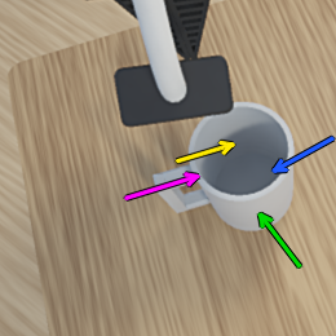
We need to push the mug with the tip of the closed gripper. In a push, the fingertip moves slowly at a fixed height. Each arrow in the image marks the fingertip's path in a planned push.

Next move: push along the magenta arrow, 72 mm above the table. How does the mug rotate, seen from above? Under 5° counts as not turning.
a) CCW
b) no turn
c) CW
b
